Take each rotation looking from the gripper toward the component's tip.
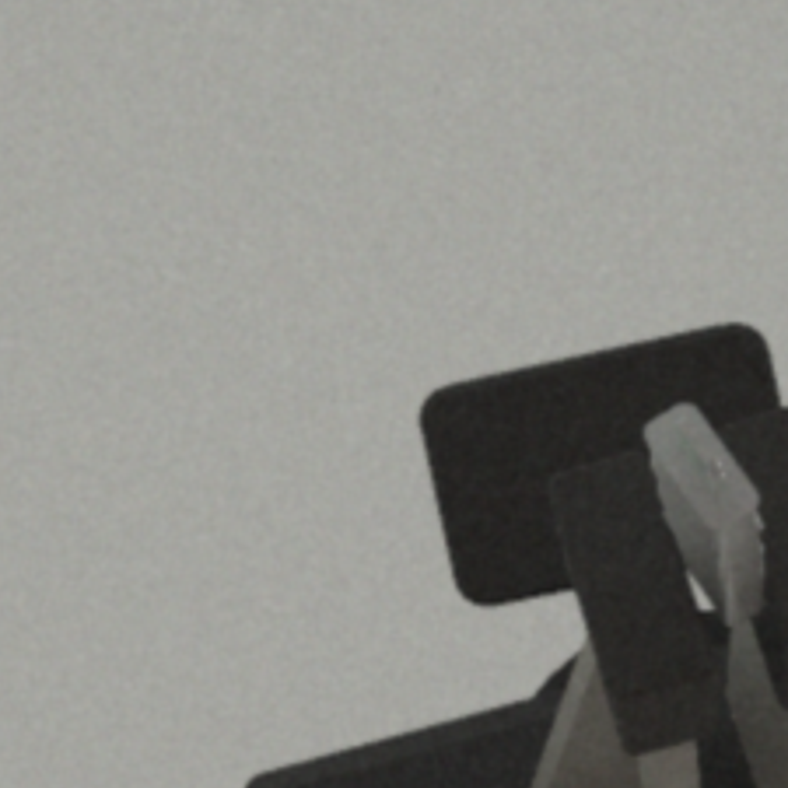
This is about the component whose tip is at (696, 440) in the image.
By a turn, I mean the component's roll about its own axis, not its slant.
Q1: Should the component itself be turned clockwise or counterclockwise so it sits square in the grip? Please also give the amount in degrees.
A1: Counterclockwise, 15.8 degrees
